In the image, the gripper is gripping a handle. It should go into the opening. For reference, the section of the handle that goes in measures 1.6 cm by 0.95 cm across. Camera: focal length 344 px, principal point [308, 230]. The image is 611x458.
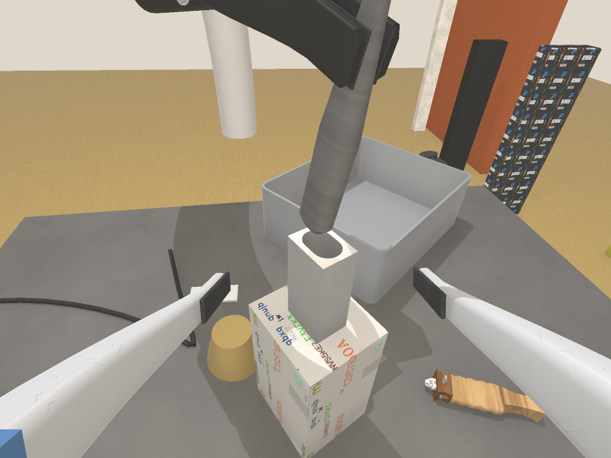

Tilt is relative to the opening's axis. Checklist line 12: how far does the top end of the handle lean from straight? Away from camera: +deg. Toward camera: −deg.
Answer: -3°

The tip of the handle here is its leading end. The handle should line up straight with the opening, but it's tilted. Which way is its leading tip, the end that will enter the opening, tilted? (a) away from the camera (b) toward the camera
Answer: a

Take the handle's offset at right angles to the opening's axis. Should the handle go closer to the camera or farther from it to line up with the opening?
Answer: Farther

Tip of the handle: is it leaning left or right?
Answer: Left.

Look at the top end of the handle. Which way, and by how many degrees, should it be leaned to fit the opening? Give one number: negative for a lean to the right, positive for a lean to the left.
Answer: +10°

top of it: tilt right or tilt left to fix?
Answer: left

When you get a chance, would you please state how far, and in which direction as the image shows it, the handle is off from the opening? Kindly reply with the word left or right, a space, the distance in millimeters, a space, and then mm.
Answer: left 4 mm
